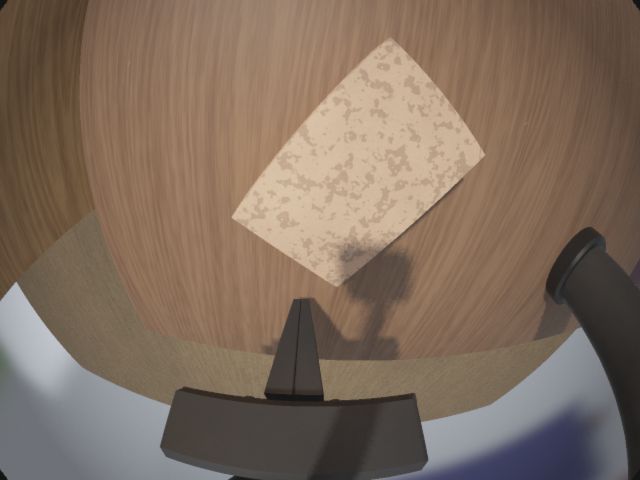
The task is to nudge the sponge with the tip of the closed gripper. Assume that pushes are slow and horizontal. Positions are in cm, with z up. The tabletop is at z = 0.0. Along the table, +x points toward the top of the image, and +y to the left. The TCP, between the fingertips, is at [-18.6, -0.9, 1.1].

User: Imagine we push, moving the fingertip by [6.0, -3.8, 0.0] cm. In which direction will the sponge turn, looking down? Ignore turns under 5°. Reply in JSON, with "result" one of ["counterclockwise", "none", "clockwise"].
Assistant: {"result": "counterclockwise"}

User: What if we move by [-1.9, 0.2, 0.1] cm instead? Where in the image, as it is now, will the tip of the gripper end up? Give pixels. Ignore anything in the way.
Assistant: [299, 321]

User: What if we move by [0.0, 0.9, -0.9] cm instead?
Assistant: [289, 292]
